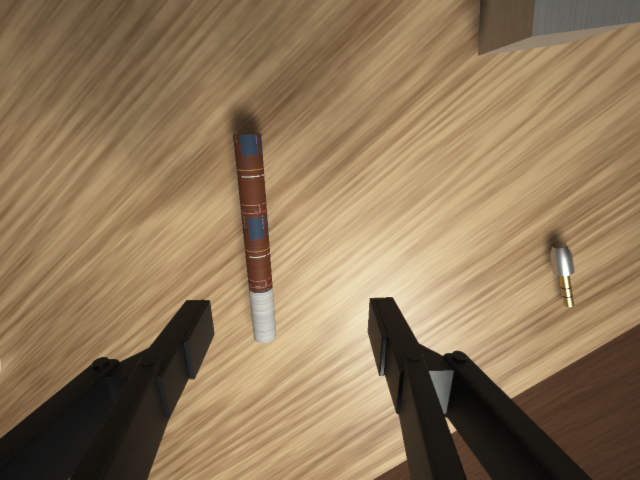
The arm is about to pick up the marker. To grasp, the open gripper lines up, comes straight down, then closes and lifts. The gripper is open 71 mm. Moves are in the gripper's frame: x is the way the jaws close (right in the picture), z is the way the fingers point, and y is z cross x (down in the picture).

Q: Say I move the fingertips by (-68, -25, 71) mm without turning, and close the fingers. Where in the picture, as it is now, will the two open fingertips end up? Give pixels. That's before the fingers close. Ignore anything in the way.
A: (129, 220) and (244, 219)

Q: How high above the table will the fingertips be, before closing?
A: 9 mm

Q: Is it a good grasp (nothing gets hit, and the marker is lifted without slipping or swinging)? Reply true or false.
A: false
